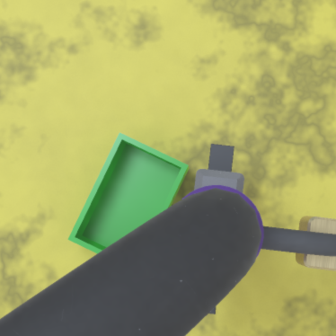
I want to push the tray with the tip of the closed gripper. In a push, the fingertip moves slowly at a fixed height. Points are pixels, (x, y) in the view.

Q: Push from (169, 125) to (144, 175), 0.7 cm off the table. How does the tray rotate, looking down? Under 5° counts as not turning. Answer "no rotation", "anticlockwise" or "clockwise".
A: no rotation

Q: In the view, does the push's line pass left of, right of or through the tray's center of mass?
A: Through it

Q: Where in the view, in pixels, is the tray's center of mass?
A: (130, 202)

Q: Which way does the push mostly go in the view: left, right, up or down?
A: down
